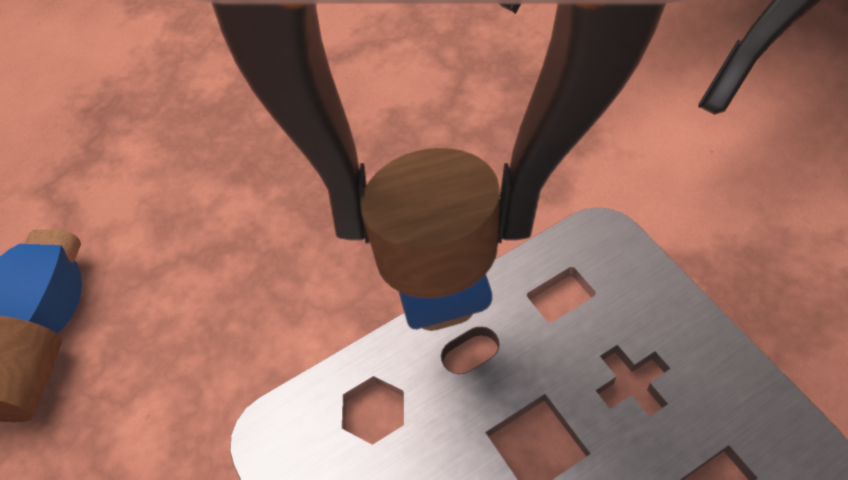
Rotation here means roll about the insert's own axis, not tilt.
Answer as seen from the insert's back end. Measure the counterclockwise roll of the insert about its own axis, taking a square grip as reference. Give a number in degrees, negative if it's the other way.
15
